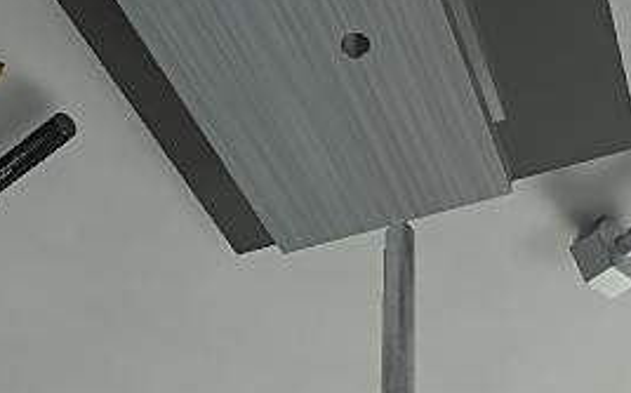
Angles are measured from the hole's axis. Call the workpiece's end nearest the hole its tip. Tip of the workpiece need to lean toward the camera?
Yes
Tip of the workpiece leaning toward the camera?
No
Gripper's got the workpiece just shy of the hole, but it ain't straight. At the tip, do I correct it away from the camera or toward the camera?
Toward
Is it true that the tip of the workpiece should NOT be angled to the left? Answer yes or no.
no
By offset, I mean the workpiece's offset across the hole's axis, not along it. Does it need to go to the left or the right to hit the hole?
left
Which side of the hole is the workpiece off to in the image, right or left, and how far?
Right, 7.0 mm
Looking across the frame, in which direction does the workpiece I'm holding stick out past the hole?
To the right.
